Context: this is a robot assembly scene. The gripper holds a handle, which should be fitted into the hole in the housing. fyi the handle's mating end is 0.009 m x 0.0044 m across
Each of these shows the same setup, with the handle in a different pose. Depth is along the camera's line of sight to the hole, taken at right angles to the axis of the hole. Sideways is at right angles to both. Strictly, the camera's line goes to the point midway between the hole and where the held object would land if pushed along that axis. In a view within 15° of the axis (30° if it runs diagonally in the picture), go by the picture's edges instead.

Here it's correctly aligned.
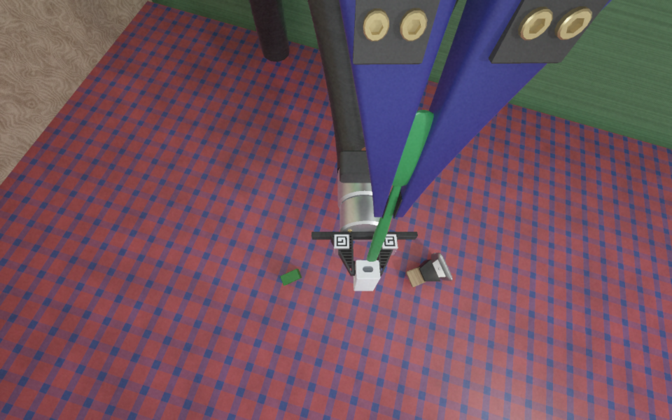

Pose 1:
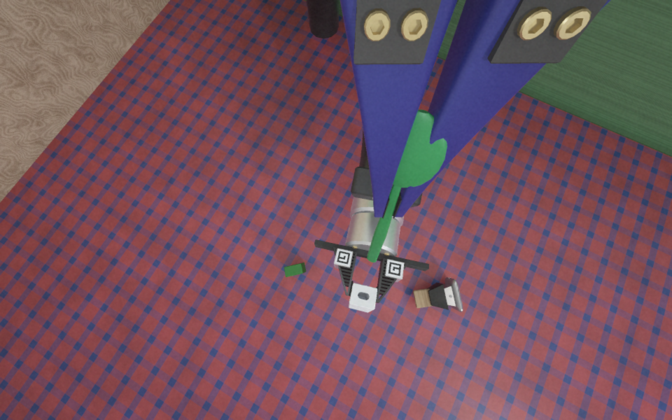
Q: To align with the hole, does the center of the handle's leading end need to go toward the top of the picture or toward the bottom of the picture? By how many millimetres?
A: 28.4 mm down

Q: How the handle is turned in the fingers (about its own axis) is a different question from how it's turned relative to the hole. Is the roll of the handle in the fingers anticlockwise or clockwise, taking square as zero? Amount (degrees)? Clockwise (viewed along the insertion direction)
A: 26° clockwise

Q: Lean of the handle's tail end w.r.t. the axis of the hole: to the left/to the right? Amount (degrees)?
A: 1° right

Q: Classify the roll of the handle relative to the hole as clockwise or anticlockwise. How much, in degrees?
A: 13° clockwise

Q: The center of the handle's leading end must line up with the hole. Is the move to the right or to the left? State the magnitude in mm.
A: 6.7 mm left
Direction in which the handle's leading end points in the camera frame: [0.01, 0.53, 0.85]

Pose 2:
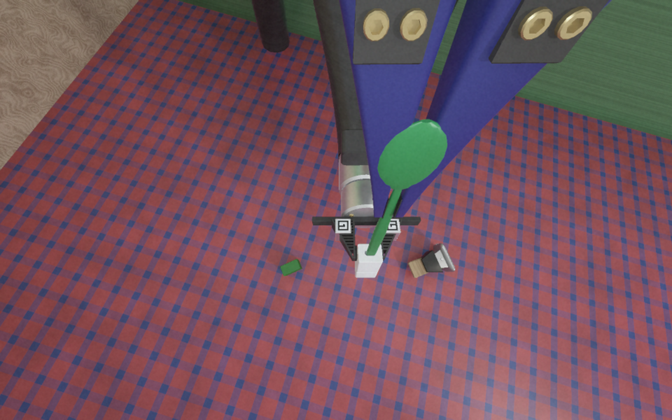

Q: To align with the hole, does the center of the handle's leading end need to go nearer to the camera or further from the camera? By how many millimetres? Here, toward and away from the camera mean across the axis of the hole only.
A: 6.3 mm further

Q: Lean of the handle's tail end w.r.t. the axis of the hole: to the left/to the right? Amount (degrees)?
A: 1° right
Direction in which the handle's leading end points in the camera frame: [0.01, 0.47, 0.88]

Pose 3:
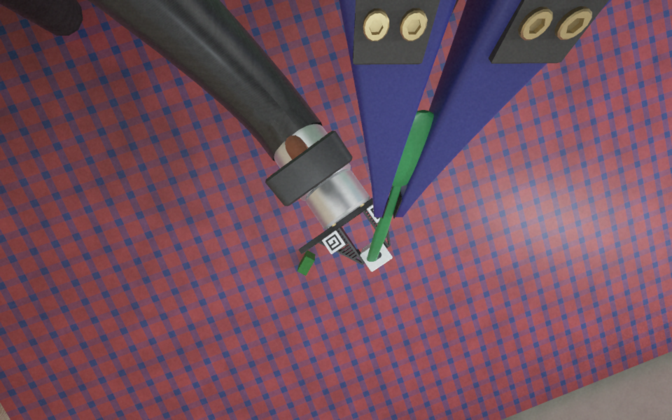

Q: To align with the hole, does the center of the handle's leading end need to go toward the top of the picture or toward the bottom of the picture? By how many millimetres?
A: 3.8 mm up

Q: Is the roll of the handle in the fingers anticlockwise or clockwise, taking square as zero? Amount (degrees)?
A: 0°

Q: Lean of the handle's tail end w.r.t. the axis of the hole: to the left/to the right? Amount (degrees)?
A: 7° right

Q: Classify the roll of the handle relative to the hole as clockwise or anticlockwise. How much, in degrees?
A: 33° clockwise

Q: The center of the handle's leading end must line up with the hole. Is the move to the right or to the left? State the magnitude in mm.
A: 4.7 mm right
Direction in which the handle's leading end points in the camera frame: [0.01, 0.53, 0.85]
